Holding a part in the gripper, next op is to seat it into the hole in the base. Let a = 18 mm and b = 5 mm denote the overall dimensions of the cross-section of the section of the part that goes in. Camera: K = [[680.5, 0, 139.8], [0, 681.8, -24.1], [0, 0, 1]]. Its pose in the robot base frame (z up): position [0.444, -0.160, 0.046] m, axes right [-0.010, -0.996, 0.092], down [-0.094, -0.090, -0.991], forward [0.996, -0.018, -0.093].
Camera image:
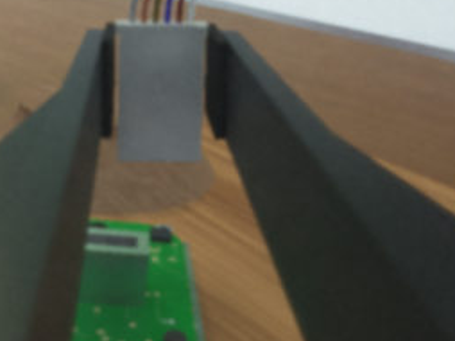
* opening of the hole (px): [99, 239]
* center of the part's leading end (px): [158, 158]
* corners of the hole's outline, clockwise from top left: [61, 230], [137, 236], [138, 248], [59, 241]
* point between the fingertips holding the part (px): [160, 66]
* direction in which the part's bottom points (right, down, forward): [-0.01, 1.00, 0.10]
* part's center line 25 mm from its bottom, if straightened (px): [169, 45]
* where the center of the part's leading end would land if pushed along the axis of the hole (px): [147, 269]
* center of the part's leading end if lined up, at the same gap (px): [108, 135]
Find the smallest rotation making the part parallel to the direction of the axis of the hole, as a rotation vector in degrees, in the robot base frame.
[4, 0, 0]
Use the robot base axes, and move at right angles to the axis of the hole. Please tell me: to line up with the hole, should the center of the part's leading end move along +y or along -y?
+y
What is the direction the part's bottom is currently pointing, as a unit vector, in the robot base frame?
[0.00, -0.08, -1.00]
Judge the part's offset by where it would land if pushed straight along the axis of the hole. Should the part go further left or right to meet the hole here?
left
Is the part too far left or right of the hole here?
right
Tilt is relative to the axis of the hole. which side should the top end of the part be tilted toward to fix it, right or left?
right
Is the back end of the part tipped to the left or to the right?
left
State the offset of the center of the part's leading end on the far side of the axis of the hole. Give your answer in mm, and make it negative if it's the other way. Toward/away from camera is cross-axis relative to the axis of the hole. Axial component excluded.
-11.9
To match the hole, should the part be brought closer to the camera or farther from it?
Farther
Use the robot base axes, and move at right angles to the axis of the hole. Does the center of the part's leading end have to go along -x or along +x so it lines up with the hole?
+x
